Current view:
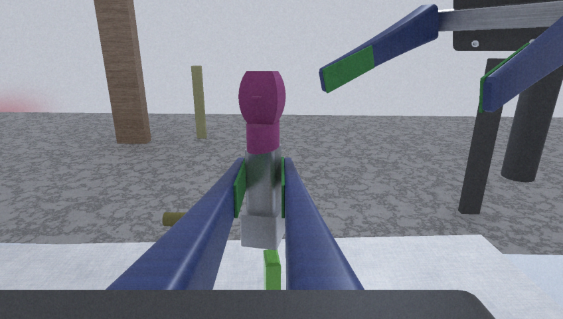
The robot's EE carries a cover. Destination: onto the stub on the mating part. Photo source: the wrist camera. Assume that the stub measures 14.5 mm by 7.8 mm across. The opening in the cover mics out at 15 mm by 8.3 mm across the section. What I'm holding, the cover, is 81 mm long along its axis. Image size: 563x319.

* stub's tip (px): (271, 255)
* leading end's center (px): (265, 236)
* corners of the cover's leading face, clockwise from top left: (254, 224), (287, 227), (277, 250), (240, 246)
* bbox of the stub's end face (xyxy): [265, 248, 278, 263]
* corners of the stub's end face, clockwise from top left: (265, 249), (275, 248), (278, 262), (267, 263)
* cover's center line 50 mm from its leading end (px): (263, 140)
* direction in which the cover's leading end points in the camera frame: [0.00, 0.97, 0.26]
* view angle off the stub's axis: 54.9 degrees
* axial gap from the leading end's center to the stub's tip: 12.0 mm
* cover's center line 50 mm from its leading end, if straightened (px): (263, 142)
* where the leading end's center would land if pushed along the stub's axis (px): (265, 256)
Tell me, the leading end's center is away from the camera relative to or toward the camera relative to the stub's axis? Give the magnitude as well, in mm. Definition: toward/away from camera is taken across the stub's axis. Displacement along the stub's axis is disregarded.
toward, 0.5 mm
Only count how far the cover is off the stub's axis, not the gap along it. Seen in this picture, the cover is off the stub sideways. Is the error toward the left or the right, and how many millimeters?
Toward the left, 3.3 mm
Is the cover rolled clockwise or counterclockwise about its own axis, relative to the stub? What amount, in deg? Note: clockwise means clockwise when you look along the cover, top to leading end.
clockwise, 20.1 degrees
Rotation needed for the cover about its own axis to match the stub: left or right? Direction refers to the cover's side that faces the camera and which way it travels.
right
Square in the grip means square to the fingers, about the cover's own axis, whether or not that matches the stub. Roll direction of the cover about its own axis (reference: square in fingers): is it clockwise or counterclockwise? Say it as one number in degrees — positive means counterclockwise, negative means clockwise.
-12.1
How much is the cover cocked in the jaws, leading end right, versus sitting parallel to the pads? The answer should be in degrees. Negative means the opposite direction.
0.0
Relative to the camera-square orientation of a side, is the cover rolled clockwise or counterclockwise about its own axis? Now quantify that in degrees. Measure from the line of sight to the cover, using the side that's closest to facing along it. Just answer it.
clockwise, 15.2 degrees
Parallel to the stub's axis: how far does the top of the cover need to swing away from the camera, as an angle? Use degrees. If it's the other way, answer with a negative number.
-4.3
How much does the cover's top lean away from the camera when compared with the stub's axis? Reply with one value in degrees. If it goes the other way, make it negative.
4.3
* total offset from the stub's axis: 3.4 mm
